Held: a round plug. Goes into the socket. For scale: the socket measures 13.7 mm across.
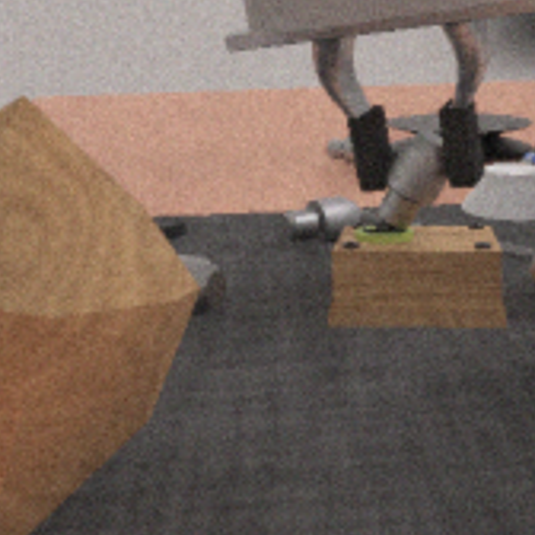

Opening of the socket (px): (384, 230)
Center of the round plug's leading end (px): (390, 222)
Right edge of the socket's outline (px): (404, 230)
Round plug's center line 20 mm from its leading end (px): (417, 174)
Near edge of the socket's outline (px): (384, 234)
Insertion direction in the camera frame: [0.01, 1.00, 0.07]
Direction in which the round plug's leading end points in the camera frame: [-0.46, 0.85, 0.26]
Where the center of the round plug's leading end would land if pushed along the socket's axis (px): (390, 229)

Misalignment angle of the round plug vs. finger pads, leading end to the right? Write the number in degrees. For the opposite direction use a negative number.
-35.4

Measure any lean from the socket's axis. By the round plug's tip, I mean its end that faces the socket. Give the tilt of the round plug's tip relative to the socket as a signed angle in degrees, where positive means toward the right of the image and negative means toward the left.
-28.4°

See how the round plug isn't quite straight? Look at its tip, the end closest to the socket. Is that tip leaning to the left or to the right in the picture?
Left

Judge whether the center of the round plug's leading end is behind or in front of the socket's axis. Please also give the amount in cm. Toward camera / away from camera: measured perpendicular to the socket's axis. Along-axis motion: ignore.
Unclear from this view: probably between 0.40 cm in front and 2.20 cm behind. A closer look or another angle would help.

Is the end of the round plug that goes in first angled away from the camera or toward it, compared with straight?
away

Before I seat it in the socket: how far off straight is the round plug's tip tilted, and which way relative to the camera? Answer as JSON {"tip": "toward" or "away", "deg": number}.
{"tip": "away", "deg": 12.3}
